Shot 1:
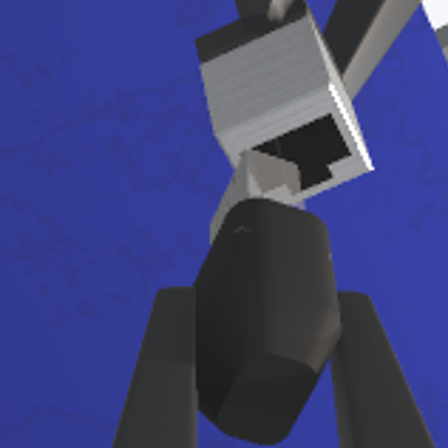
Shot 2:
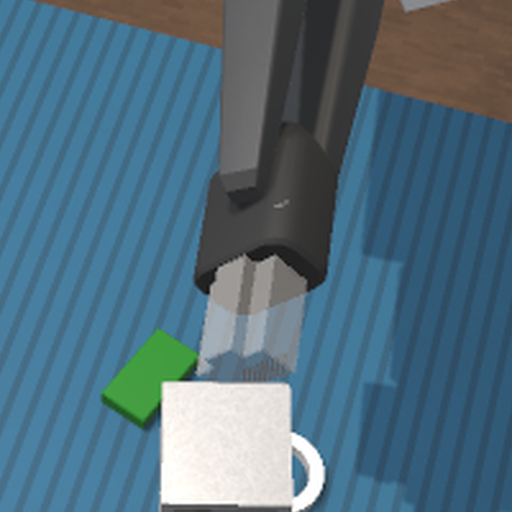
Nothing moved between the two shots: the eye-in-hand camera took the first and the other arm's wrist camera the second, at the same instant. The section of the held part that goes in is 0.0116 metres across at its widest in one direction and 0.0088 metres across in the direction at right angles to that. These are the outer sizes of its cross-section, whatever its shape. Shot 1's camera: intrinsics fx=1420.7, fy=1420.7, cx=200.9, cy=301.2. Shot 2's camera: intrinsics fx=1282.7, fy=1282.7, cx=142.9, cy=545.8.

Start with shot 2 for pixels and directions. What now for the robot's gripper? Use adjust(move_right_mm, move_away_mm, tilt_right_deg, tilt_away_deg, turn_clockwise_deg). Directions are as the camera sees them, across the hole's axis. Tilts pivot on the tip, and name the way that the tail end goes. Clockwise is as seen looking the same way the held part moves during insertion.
adjust(-3.0, -5.9, -8, -4, 44)
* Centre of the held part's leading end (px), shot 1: (253, 193)
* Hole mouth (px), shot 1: (295, 154)
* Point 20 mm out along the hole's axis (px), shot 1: (324, 257)
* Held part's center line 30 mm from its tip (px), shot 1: (263, 348)
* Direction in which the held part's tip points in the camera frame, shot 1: [0.00, -0.60, 0.80]
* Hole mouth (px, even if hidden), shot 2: (221, 410)
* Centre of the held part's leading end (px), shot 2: (245, 374)
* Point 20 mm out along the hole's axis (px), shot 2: (220, 273)
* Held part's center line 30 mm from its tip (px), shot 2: (271, 194)
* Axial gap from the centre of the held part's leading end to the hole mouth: 8.3 mm
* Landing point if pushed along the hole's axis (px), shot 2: (245, 431)
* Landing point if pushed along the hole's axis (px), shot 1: (243, 152)
